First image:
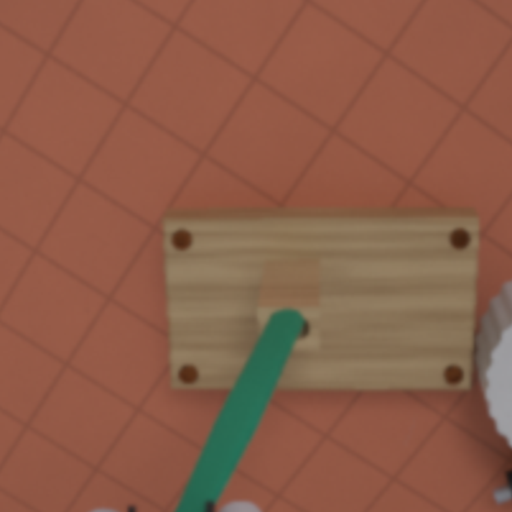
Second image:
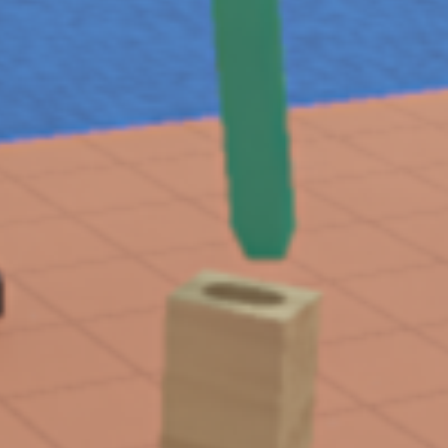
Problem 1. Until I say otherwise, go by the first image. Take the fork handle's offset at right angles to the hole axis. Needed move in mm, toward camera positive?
-5.1 mm

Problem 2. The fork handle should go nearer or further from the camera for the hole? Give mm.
Further, 5.1 mm.

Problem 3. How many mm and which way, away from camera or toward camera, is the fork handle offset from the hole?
5.1 mm toward the camera.

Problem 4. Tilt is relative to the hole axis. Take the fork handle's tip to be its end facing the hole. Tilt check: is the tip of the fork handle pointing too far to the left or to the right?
right

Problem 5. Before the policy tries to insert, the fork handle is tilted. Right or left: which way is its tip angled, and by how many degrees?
Right, 8.2 degrees

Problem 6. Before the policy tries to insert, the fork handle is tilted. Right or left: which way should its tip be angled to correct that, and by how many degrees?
Left, 8.2 degrees
